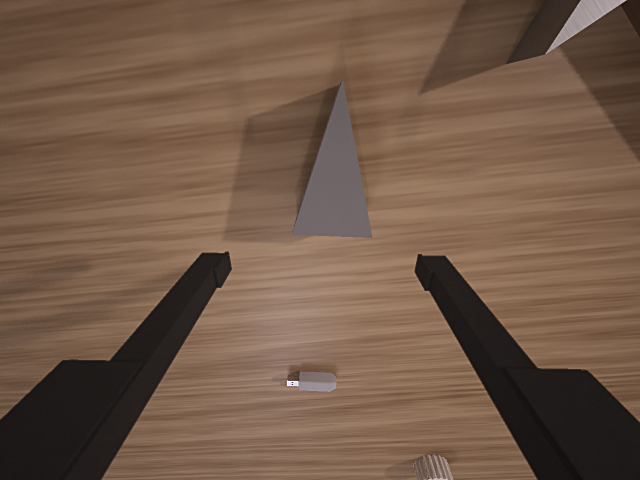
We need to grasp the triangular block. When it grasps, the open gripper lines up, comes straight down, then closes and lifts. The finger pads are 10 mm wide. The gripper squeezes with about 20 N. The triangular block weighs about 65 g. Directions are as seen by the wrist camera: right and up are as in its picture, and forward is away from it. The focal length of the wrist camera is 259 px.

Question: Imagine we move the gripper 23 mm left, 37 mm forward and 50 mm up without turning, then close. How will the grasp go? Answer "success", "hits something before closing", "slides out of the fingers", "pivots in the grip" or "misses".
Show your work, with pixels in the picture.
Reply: Open fingertips: (214, 172) and (355, 173)
Their height above the table: 23 mm
Way in: a finger hits the triangular block at (359, 185).
Answer: hits something before closing
